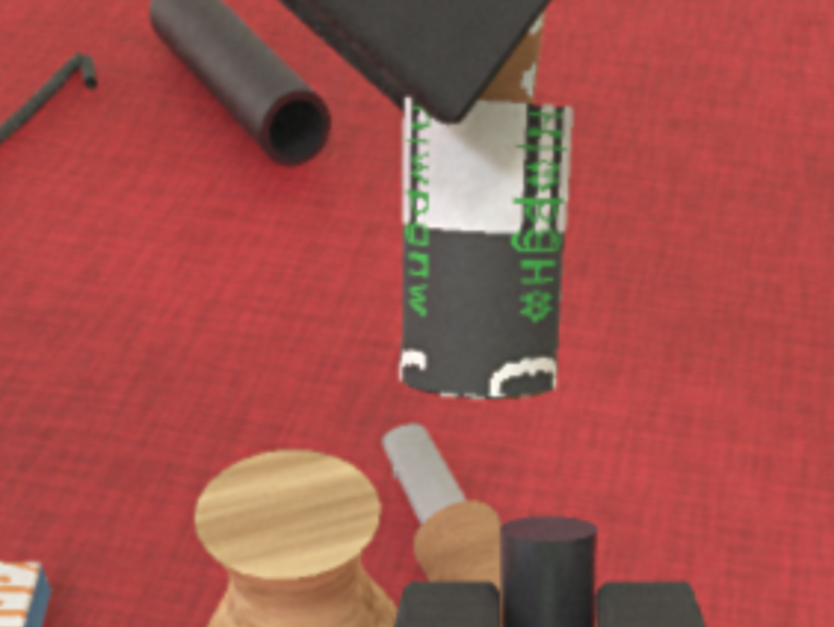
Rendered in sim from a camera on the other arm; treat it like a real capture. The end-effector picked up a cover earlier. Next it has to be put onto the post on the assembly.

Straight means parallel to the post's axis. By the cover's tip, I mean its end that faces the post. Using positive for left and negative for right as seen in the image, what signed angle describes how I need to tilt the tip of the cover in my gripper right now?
-3°
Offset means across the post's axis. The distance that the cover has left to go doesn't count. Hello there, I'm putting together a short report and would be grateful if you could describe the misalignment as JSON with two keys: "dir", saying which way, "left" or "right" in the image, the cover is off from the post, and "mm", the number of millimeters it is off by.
{"dir": "left", "mm": 5.4}
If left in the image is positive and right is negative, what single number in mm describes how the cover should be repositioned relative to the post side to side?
-5.4 mm
